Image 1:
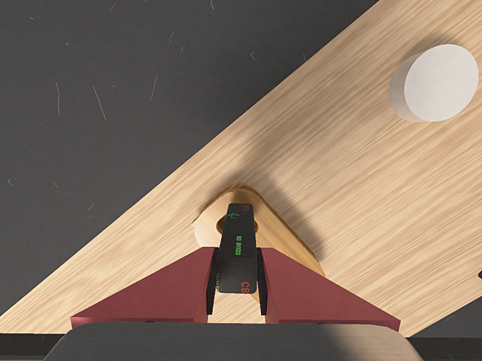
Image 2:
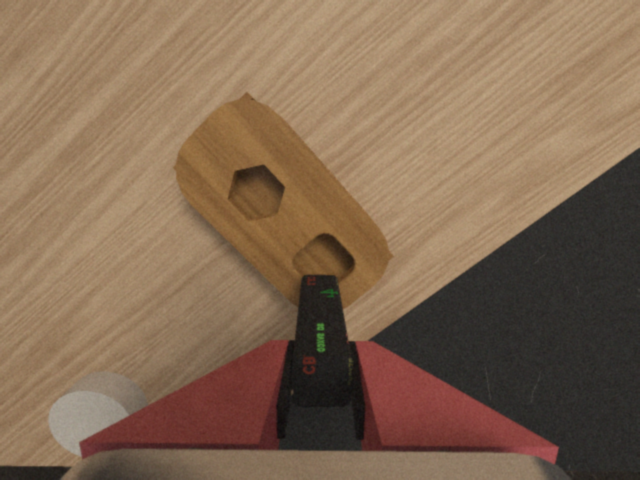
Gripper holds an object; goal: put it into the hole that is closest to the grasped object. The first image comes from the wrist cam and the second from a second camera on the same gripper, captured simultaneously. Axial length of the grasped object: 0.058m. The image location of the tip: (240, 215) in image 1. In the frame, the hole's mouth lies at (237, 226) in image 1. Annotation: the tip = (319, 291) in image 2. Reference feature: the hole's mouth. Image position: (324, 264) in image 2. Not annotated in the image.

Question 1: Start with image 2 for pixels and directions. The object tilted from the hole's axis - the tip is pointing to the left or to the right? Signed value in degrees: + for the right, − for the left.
-1
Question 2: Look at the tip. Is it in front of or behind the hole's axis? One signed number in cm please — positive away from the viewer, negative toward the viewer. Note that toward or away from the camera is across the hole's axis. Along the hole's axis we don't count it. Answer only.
+1.03
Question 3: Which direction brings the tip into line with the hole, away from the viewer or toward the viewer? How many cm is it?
1.03 cm toward
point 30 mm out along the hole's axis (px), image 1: (235, 251)
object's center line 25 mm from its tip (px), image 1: (239, 234)
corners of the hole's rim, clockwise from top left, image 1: (213, 225), (238, 203), (261, 228), (236, 248)
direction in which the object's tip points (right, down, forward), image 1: [0.02, -0.24, 0.97]
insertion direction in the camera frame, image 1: [0.01, -0.23, 0.97]
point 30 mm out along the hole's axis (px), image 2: (325, 292)
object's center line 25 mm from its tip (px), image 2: (320, 319)
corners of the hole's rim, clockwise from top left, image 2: (287, 262), (325, 228), (360, 265), (322, 297)
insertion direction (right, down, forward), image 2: [-0.02, -0.26, 0.96]
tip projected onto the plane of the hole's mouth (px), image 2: (319, 286)
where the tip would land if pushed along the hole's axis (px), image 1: (240, 211)
